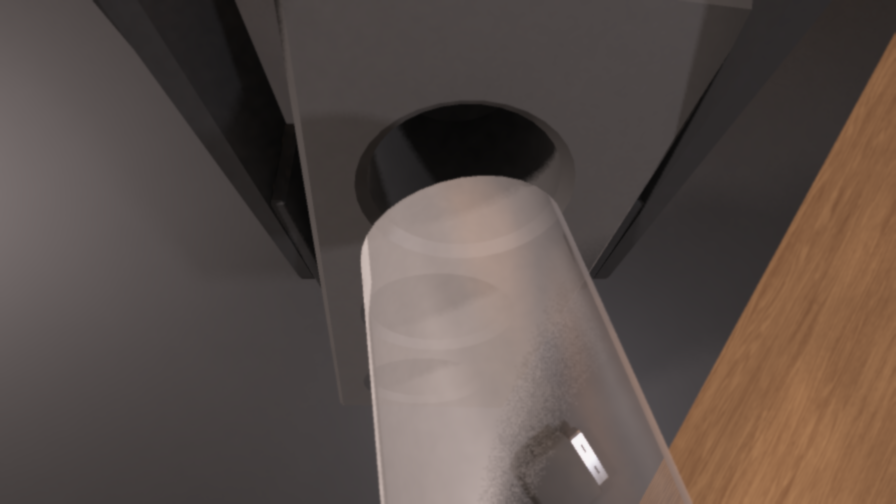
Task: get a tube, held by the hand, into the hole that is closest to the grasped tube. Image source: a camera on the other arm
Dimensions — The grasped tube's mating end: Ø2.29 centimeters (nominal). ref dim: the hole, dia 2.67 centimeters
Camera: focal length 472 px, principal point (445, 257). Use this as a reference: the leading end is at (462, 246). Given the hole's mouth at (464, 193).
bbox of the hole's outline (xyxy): [367, 112, 562, 252]
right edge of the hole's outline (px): (562, 187)
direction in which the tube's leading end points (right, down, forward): [-0.17, -0.77, 0.61]
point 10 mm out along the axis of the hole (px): (468, 251)
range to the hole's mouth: 6.5 cm
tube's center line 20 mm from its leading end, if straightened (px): (472, 426)
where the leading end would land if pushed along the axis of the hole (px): (458, 168)

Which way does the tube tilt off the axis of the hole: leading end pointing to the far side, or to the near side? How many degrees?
far side, 1 degree

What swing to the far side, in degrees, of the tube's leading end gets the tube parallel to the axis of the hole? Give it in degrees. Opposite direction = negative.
-1

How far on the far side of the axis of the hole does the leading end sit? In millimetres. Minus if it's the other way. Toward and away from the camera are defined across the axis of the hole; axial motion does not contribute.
-4.7

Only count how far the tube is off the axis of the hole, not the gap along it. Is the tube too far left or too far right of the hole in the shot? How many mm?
Left, 0.6 mm

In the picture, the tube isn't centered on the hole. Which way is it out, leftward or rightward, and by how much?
Leftward, 0.6 mm

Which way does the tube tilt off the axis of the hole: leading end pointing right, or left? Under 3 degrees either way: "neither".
left

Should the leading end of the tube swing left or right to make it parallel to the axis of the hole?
right
